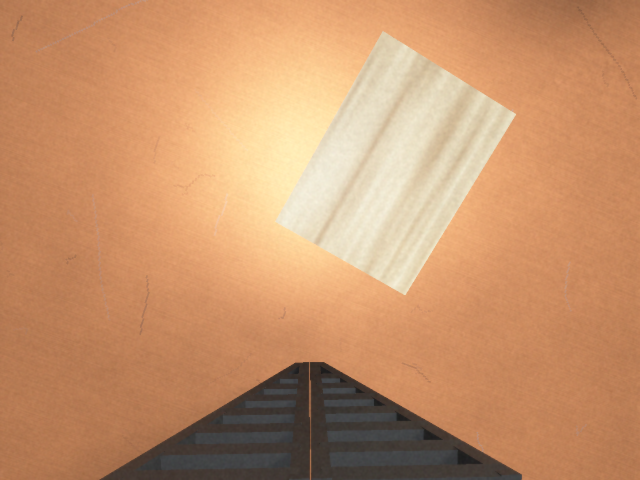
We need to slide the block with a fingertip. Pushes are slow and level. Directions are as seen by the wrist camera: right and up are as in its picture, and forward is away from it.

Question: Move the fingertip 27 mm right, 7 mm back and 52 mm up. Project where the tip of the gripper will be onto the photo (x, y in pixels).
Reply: (412, 192)

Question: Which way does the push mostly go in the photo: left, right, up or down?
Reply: up

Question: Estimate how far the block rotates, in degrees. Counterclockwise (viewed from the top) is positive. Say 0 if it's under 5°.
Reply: 36
